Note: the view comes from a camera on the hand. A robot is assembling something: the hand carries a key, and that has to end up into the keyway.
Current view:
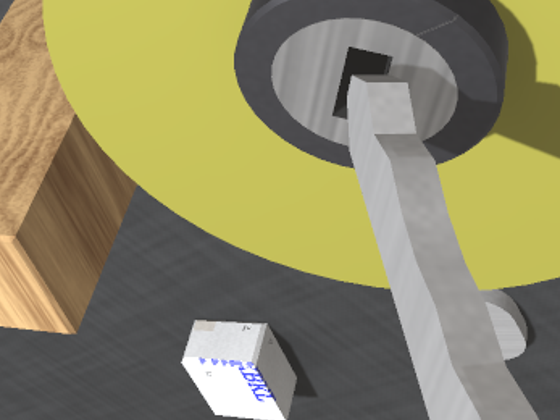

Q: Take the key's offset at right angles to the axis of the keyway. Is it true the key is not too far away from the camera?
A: Yes
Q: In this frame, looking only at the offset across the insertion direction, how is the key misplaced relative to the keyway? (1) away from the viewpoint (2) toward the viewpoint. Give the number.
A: 2
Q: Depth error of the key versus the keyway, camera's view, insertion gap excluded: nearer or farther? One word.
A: nearer
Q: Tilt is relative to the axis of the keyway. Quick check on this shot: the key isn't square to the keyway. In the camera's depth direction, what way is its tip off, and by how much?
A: Away from the camera, 6°
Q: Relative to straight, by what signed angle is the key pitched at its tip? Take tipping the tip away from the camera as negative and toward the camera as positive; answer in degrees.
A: -6°
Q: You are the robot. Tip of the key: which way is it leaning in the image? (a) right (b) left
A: b
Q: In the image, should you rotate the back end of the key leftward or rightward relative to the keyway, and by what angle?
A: Leftward, 20°
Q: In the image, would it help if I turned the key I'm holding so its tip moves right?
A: Yes
